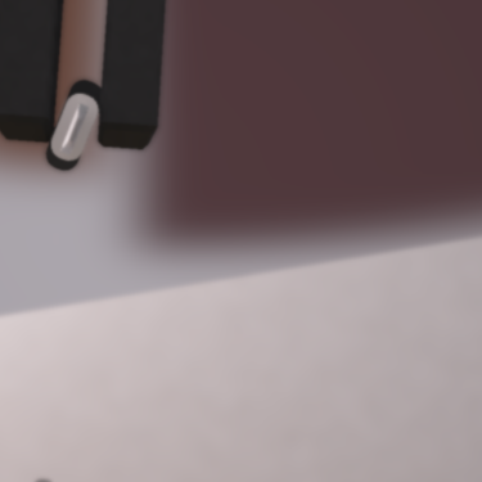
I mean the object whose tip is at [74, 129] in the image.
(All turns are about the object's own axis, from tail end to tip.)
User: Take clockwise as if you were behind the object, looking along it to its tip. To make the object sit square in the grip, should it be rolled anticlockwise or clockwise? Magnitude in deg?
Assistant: clockwise, 18°
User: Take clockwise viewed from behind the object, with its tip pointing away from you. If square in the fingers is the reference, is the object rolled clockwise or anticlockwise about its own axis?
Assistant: anticlockwise
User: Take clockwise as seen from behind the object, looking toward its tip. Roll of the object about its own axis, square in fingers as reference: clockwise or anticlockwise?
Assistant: anticlockwise
